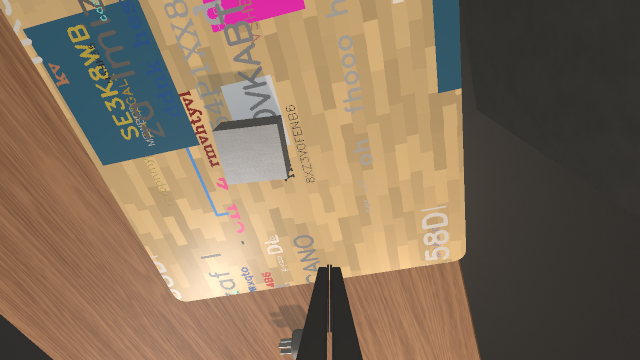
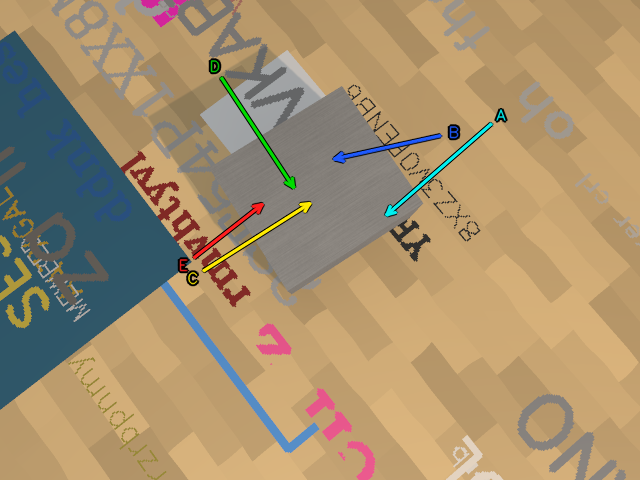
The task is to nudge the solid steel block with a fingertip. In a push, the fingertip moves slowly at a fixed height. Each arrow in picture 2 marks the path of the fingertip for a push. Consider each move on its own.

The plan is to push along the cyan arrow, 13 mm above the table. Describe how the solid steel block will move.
It slides, and turns clockwise by about 15° (seen from above).

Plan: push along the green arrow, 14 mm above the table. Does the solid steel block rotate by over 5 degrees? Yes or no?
Yes
